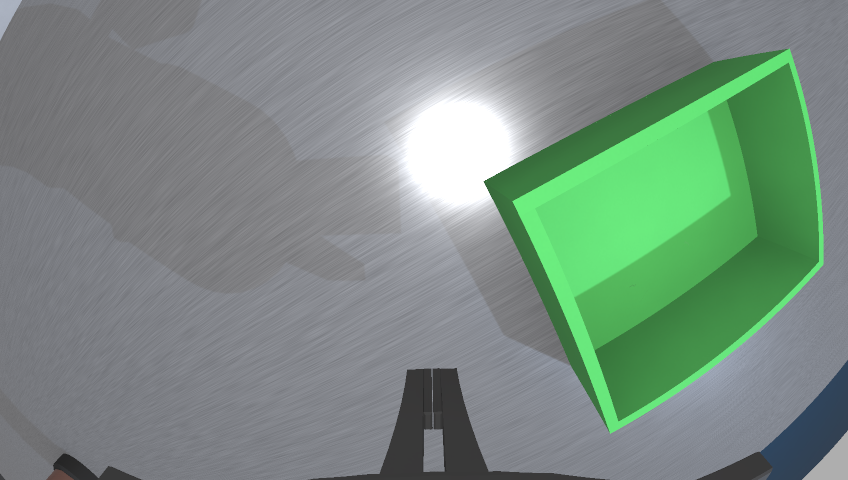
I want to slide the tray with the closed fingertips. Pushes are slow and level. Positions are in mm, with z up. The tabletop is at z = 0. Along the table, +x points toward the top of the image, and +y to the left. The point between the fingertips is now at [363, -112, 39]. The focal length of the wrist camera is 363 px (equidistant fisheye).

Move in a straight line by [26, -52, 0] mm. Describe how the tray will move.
It slides along with almost no turn.

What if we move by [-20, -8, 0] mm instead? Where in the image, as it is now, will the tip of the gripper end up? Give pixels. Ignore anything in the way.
[458, 425]

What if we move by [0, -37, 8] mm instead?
[568, 386]
